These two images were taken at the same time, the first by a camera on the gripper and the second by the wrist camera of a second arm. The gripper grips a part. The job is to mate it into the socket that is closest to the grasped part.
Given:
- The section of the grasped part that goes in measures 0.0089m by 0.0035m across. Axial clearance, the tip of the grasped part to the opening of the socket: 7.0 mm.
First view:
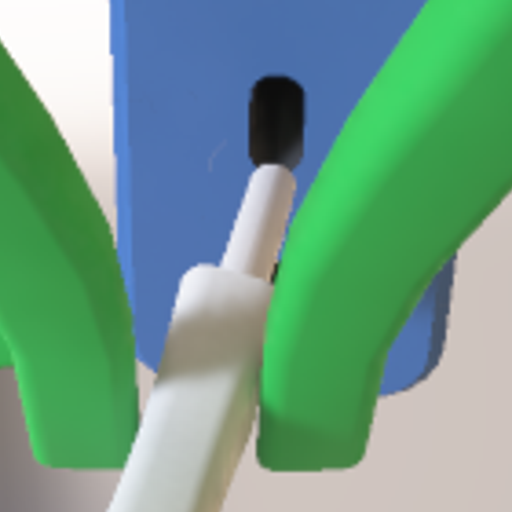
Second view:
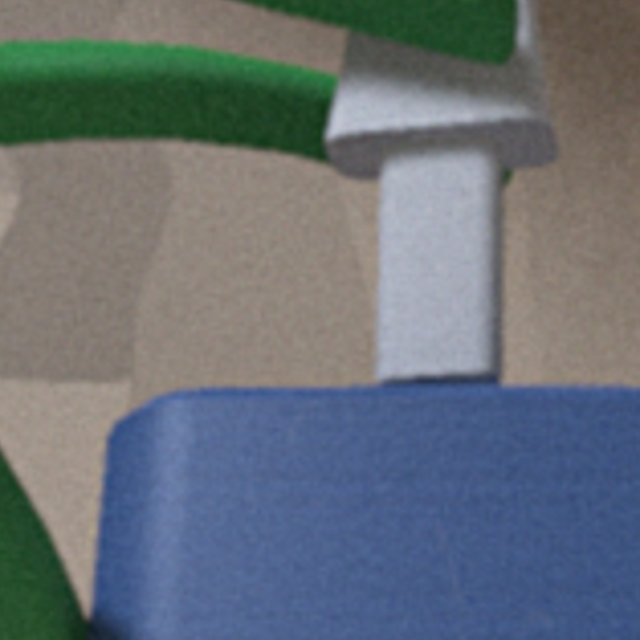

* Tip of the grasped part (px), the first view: (268, 206)
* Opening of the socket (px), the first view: (276, 125)
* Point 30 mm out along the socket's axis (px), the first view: (246, 373)
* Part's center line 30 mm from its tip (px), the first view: (180, 473)
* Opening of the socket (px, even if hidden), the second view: (392, 475)
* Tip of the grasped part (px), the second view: (439, 383)
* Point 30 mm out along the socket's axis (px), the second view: (402, 120)
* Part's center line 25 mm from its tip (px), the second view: (443, 75)
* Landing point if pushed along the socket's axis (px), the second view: (438, 474)
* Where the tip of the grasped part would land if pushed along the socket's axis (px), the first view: (274, 155)
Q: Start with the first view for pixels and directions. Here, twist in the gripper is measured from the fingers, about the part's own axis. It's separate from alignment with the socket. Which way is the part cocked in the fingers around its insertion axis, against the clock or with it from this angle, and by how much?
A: With the clock, 9°
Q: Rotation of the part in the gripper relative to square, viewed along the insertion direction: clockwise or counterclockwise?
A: Clockwise
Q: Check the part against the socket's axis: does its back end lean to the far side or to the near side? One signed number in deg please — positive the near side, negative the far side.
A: -1
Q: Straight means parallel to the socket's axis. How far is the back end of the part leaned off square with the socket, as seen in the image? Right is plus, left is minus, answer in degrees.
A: -7°
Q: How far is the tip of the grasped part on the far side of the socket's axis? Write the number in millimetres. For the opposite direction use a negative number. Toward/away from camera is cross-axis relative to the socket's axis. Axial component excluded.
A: +3.1
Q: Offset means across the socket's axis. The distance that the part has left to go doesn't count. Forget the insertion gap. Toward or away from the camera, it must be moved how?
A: Toward the camera
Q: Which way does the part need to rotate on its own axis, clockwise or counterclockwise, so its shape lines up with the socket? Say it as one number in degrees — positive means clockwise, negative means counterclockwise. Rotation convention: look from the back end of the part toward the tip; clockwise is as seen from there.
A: -9
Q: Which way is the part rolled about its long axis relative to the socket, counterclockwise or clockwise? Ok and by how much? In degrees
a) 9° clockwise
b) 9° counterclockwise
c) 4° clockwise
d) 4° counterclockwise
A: a
